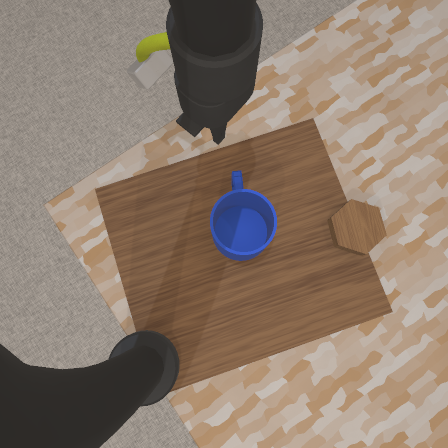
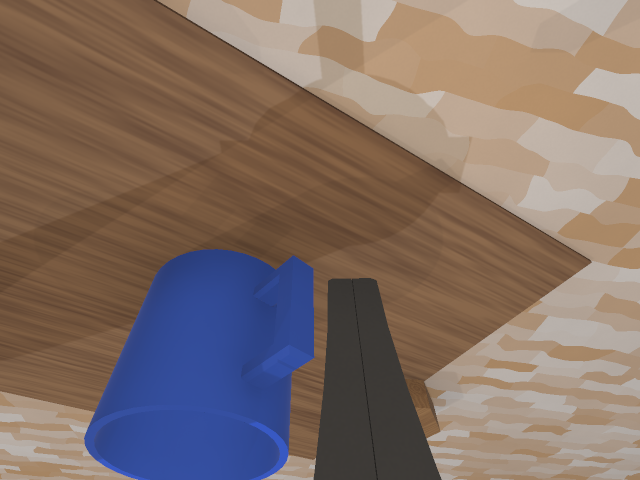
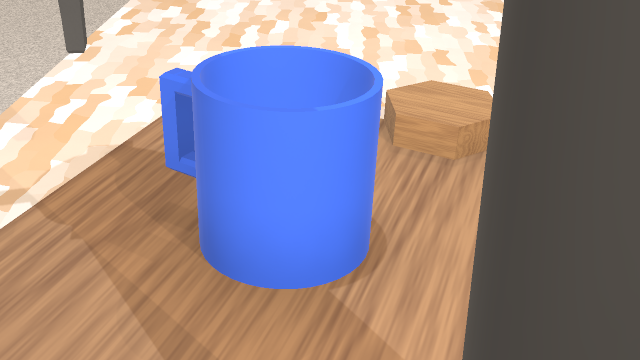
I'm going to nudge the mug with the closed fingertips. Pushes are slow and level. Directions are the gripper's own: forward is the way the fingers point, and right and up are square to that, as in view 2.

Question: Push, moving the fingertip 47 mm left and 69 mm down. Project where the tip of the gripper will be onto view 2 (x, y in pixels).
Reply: (219, 413)

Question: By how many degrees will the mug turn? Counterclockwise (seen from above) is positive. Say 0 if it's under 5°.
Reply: 0

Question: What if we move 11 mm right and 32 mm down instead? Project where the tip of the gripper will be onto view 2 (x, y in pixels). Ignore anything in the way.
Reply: (381, 354)

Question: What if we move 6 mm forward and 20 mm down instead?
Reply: (346, 318)
